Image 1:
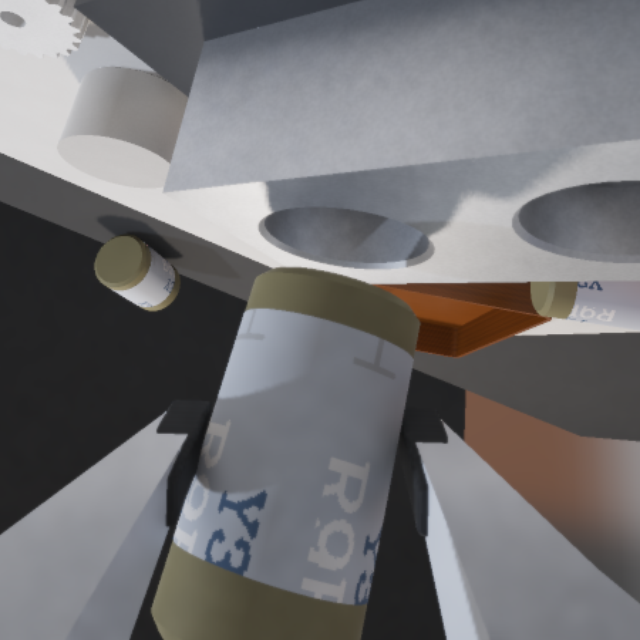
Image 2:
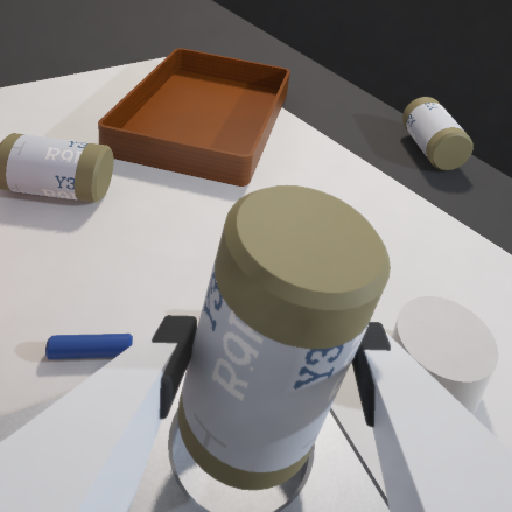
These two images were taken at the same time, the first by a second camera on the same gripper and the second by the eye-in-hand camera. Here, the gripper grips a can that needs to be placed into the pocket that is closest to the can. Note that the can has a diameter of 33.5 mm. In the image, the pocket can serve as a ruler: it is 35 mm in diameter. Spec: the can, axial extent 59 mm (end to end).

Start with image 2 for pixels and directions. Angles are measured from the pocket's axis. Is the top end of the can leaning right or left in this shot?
Right.
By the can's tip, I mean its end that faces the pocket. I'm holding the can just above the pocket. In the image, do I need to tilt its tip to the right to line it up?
Yes
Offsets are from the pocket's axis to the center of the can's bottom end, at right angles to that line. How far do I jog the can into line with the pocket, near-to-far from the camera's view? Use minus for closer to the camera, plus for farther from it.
+2.5 mm
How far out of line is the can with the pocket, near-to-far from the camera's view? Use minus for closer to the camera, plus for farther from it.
-2.5 mm
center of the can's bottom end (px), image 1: [338, 294]
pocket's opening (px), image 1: [345, 241]
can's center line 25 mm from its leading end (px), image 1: [305, 427]
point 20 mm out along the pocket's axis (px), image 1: [332, 338]
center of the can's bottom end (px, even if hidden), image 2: [245, 417]
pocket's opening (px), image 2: [242, 437]
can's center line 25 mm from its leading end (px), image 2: [270, 348]
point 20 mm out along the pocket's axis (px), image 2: [250, 386]
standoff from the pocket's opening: 11.9 mm
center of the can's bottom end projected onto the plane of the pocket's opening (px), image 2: [241, 447]
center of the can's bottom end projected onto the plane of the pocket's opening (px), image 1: [345, 237]
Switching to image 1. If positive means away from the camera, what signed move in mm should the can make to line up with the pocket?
+2.5 mm
